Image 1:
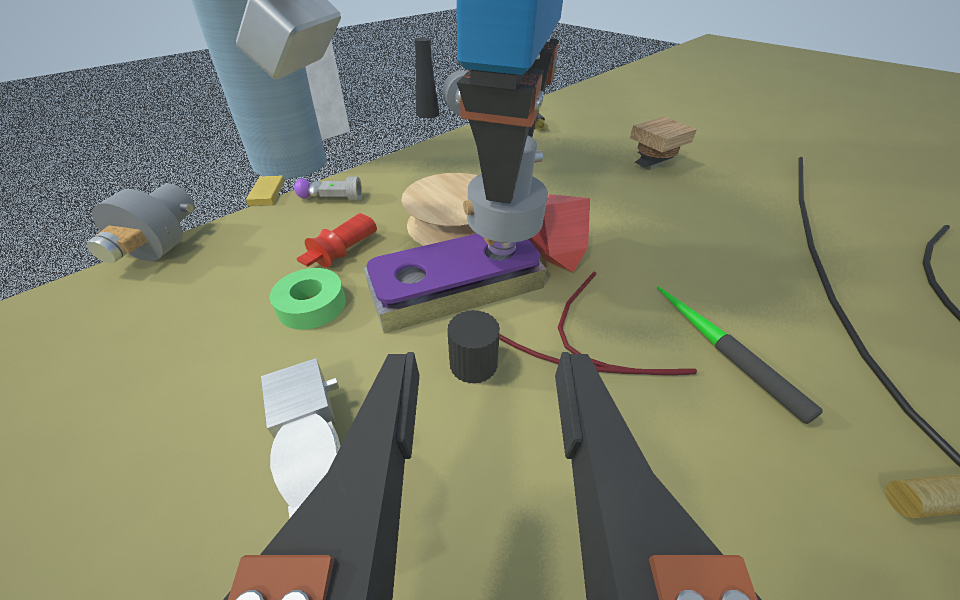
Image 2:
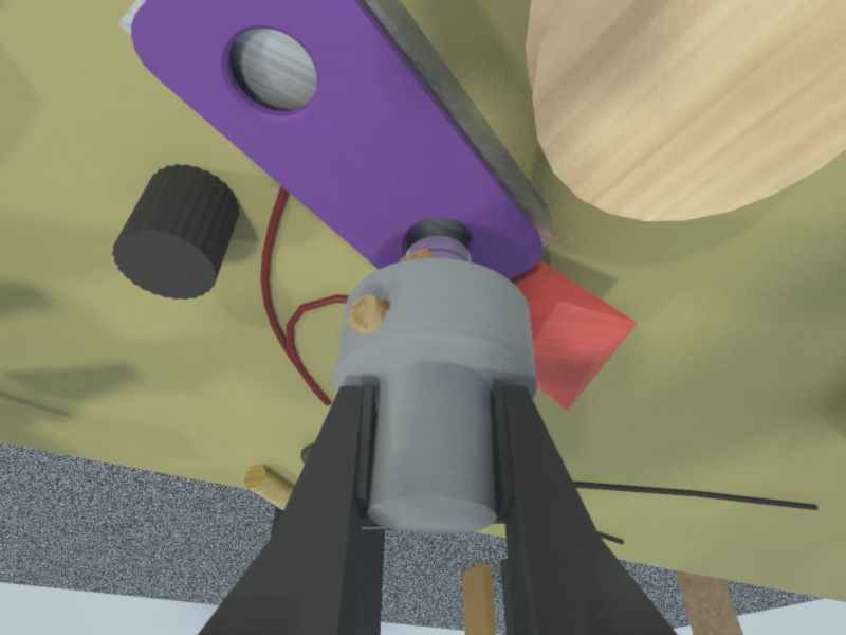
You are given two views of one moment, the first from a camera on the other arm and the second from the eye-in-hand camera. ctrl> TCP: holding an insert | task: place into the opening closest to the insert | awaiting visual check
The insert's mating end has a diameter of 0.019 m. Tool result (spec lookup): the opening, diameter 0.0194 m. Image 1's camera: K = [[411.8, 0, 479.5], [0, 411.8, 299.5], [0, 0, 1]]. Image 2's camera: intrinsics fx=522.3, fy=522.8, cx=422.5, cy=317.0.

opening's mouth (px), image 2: (438, 245)
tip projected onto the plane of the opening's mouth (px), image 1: (501, 251)
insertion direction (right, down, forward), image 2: [0.00, -0.77, 0.64]
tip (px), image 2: (438, 258)
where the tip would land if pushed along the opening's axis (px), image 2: (437, 250)

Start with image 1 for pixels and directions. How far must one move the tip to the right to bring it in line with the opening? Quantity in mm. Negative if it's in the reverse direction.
-2

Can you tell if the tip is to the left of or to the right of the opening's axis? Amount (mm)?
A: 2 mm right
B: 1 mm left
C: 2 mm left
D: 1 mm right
A
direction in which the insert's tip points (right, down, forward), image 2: [0.04, -0.80, 0.60]
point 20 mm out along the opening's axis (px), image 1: (500, 225)

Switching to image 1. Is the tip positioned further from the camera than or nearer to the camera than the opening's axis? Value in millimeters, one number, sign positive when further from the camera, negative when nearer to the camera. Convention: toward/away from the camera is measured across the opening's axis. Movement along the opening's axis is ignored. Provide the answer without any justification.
0
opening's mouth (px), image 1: (499, 250)

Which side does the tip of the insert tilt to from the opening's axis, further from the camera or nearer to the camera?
further

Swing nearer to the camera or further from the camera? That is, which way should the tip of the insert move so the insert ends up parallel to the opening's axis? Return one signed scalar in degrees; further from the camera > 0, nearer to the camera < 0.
-2
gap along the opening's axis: 3 mm
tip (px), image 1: (501, 247)
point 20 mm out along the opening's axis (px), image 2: (439, 296)
